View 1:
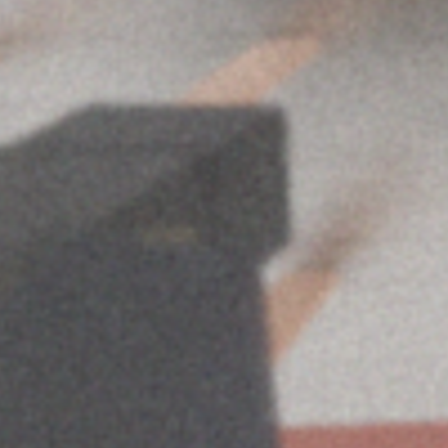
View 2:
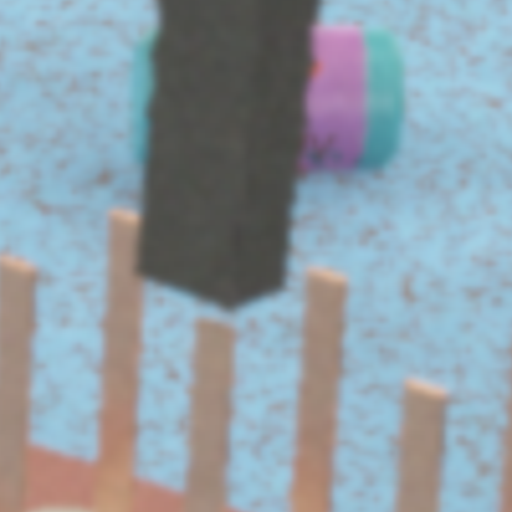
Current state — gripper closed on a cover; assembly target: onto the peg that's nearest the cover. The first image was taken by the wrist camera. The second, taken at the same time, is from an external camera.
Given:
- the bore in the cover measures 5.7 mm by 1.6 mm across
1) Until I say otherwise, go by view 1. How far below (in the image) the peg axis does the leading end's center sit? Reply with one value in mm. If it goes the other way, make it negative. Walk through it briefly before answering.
Leading end at [189, 175], peg at [161, 141]
Gap along the axis ≈ 3.3 mm
Pushed straight on, it lands at [200, 165]
Its miss has a component of 24.5 px down in the image
Scale that way ≈ 14.14 px/mm
Offset = 24.5 / 14.14 = 1.7 mm
Final answer: 1.7

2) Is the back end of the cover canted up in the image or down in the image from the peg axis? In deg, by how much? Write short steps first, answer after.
Leading end at [189, 175]
10 mm back along its center line: [145, 204]
If it were straight, that would be at [153, 204]
The difference has a component of 0.1 px up in the image
At about 15.14 px/mm, that's 0.1 / 15.14 = 0.0 mm
Its back end leans asin(0.0 / 10) = 0° that way
Final answer: 0°

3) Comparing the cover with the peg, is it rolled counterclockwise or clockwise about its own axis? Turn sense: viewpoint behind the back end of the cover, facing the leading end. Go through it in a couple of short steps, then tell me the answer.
Across its leading end, its midline runs from [184, 102] to [193, 246]
Matched to the peg, that would run from [181, 102] to [196, 246]
So it's rolled about 2° clockwise
Final answer: Clockwise
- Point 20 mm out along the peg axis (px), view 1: [83, 199]
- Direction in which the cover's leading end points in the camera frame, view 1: [0.03, -0.26, 0.97]
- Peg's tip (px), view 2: [216, 321]
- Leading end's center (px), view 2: [209, 283]
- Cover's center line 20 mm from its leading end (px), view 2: [227, 112]
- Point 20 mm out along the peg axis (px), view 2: [226, 148]
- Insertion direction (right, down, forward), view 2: [0.01, 0.89, 0.46]
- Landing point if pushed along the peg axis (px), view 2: [207, 311]

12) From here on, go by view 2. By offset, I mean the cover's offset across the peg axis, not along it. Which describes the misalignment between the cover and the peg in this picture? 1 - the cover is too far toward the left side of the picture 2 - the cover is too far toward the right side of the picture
1

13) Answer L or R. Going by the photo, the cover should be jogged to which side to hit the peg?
R
